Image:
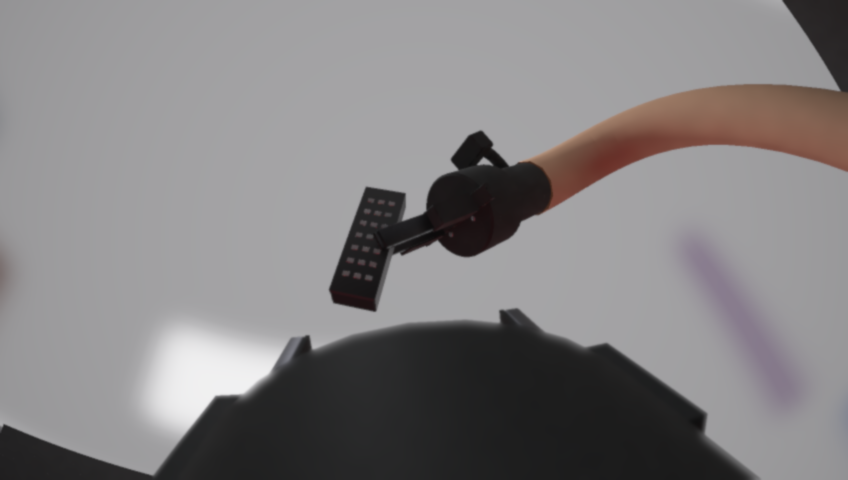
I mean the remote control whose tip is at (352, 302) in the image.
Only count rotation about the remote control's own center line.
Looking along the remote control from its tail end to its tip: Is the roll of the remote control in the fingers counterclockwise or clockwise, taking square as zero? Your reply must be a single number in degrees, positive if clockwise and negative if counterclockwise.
31
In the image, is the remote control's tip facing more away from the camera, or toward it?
Toward
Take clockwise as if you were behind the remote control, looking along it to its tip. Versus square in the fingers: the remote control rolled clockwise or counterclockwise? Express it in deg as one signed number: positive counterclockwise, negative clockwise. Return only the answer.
-31
